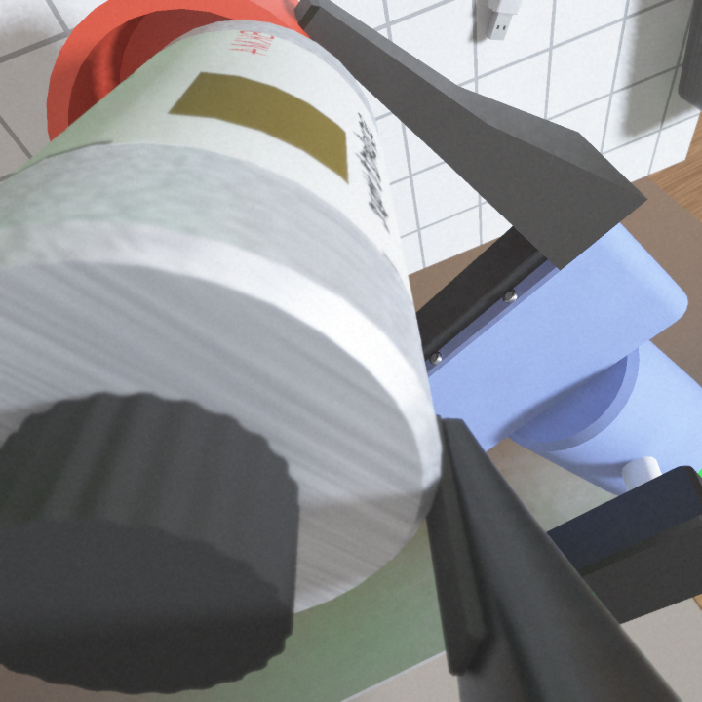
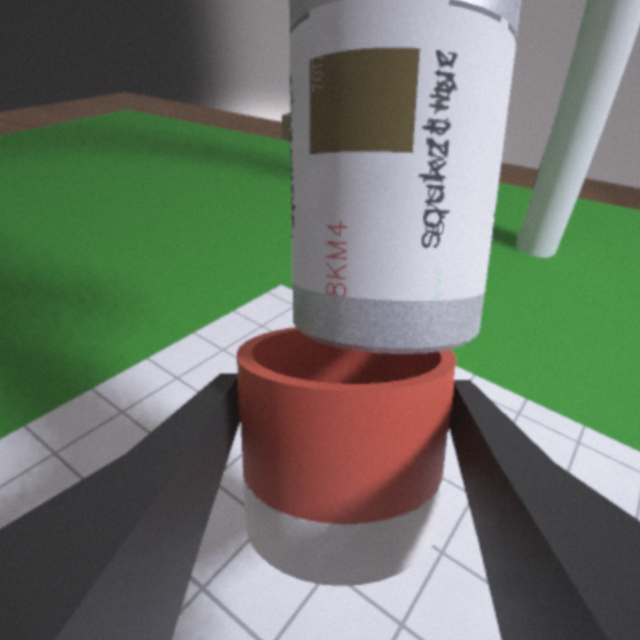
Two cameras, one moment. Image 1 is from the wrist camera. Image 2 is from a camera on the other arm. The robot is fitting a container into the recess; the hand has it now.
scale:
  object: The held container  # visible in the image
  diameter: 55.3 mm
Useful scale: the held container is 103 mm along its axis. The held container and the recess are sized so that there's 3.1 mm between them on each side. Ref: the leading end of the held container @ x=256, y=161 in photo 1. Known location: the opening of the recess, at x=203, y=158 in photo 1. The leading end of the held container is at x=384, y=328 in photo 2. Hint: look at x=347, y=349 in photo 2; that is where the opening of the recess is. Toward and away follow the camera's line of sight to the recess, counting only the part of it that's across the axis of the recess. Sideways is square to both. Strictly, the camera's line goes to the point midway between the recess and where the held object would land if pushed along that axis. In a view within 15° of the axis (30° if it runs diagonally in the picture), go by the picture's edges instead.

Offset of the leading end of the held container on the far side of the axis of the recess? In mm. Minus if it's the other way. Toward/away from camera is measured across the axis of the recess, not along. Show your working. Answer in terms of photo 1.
Photo 1: leading end at x=256, y=161, recess at x=203, y=158
Photo 2: leading end at x=384, y=328, recess at x=347, y=349
Let g be the gap along the axis, d the offset away from photo 1's camera, and s the offset to the right in photo 1
s ≈ 10.9 mm
In photo 1 it looks -5.4 mm out along the axis: 0.39 g + 0.92 d - 0.09 s = -5.4
In photo 2 it looks 6.9 mm out along the axis: 0.96 g - 0.06 d - 0.29 s = 6.9
Solving: g = 9.9 mm, d = -9.0 mm
Answer: -9.0

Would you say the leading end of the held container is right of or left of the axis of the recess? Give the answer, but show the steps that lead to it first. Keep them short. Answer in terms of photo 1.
Leading end at x=256, y=161, recess at x=203, y=158
Gap along the axis ≈ 9.9 mm
Pushed straight in, it lands at x=261, y=146
Its miss has a component of 48.6 px right
Scale that way ≈ 4.45 px/mm
Offset = 48.6 / 4.45 = 10.9 mm
Answer: right

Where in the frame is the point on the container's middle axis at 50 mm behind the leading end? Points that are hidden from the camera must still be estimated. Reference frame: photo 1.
x=221, y=277

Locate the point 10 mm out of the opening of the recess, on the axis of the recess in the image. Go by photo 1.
x=195, y=174

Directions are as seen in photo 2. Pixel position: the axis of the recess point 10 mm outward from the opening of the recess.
x=348, y=320

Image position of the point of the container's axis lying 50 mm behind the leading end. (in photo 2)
x=395, y=146

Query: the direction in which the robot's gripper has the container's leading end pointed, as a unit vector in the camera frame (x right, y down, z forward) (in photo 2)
[-0.04, 0.95, 0.31]

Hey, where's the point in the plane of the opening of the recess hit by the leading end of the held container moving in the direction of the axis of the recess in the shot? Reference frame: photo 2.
x=383, y=359

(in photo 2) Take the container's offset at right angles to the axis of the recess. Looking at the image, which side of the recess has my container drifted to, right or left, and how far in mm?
Right, 11.5 mm

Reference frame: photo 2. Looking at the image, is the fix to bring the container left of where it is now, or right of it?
The fix is to bring it left.

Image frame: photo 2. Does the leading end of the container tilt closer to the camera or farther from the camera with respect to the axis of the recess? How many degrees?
0°
